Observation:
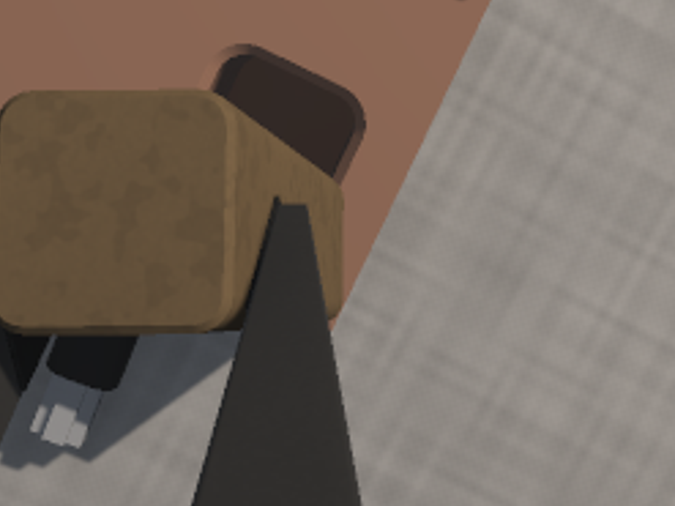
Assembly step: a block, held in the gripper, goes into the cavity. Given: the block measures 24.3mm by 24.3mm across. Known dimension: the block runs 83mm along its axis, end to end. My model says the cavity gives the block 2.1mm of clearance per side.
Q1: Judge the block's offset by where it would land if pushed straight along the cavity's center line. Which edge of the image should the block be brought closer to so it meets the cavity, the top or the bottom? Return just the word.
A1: top
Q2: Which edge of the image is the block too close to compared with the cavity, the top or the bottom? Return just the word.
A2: bottom
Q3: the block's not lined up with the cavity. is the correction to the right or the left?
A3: to the left
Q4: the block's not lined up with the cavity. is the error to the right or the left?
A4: to the right
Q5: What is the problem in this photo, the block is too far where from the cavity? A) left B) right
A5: B
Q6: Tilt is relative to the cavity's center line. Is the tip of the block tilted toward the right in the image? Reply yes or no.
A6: yes
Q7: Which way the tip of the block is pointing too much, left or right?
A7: It points too much to the right.
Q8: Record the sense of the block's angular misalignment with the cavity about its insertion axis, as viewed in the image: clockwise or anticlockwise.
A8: anticlockwise
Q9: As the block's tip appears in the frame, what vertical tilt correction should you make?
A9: Tip tilted up
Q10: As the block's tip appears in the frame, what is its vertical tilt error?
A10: Tip tilted down
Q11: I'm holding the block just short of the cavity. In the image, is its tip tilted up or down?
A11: Down
